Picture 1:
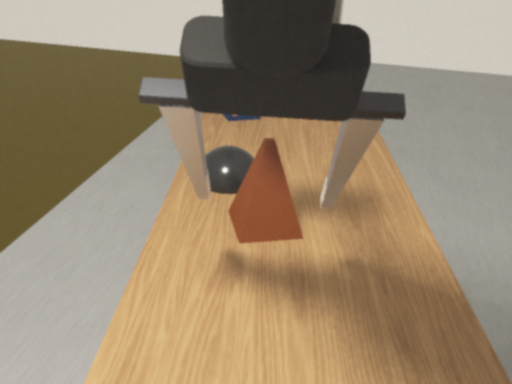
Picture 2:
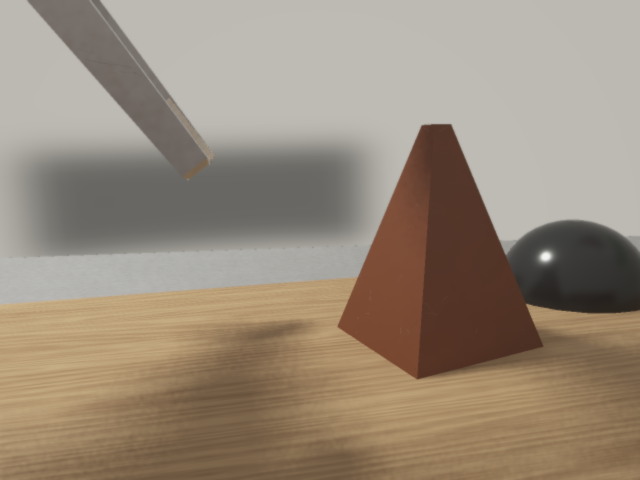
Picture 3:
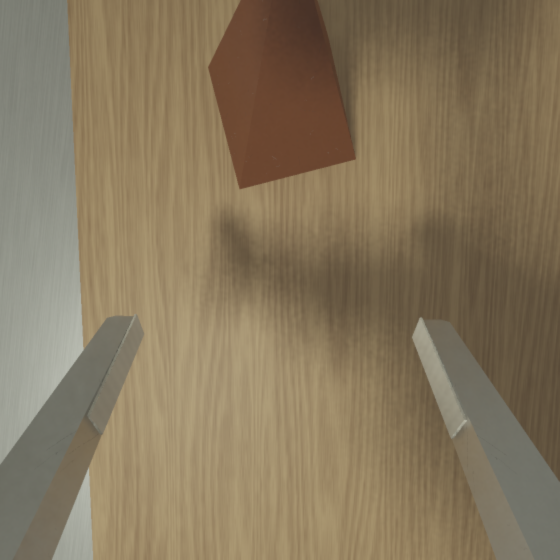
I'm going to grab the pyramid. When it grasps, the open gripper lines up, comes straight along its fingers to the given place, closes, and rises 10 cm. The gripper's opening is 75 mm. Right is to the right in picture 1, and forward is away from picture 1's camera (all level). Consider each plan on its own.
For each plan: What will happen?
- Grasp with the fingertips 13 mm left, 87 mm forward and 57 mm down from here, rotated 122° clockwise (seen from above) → It slips out as the fingers close.
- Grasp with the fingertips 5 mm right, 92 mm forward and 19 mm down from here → It's held firmly, and lifts cleanly.
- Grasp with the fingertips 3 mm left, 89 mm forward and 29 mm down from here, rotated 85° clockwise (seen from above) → It's held firmly, and lifts cleanly.
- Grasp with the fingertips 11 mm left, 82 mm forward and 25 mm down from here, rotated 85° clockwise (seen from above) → It slips out as the fingers close.
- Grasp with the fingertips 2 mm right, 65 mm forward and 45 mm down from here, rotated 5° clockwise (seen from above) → It slips out as the fingers close.
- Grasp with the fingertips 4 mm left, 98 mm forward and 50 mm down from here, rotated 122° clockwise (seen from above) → It slips out as the fingers close.
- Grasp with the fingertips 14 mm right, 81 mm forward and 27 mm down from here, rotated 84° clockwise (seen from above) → It's held firmly, and lifts cleanly.
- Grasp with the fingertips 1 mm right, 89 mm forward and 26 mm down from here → It's held firmly, and lifts cleanly.
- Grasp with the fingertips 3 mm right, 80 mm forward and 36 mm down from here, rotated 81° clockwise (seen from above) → It's held firmly, and lifts cleanly.
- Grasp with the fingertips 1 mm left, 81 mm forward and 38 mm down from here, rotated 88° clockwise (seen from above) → It's held firmly, and lifts cleanly.
